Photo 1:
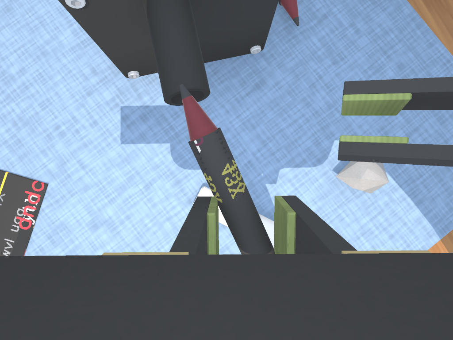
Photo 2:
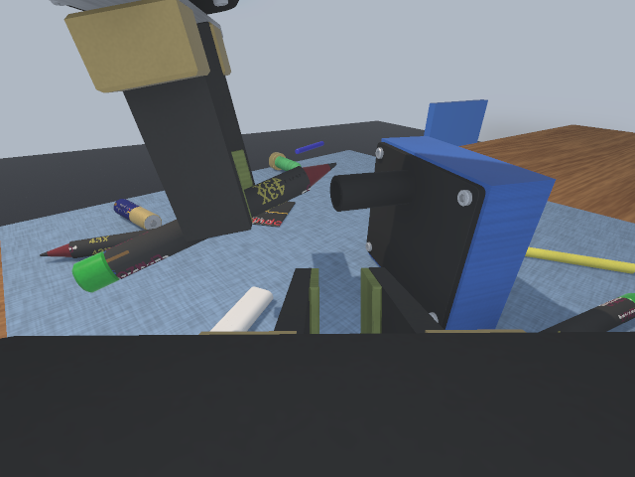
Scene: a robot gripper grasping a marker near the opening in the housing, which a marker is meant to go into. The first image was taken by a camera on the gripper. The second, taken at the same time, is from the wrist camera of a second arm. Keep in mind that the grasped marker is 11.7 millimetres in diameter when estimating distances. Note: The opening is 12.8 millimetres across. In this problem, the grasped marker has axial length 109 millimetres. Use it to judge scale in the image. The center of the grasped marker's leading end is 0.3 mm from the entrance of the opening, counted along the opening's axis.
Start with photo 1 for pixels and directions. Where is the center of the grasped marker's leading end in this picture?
[181, 84]
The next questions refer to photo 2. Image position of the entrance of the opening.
[335, 193]
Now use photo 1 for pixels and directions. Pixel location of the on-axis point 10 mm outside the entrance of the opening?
[193, 123]
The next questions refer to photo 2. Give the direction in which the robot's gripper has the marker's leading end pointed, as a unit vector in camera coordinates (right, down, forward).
[0.84, -0.45, 0.31]
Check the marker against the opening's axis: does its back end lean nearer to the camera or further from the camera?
Nearer
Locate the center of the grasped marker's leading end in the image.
[336, 163]
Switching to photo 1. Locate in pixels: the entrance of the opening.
[187, 97]
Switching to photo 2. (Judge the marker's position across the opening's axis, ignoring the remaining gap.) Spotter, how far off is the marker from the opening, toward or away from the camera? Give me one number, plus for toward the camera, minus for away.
+4 mm
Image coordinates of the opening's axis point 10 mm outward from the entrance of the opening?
[315, 195]
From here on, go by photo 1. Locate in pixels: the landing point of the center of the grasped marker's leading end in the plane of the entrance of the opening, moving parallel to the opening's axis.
[180, 83]
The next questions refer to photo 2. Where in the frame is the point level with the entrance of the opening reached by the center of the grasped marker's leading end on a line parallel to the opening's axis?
[336, 163]
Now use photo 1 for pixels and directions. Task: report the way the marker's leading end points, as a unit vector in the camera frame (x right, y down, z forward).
[-0.41, -0.89, -0.21]
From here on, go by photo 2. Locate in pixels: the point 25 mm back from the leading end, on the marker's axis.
[288, 185]
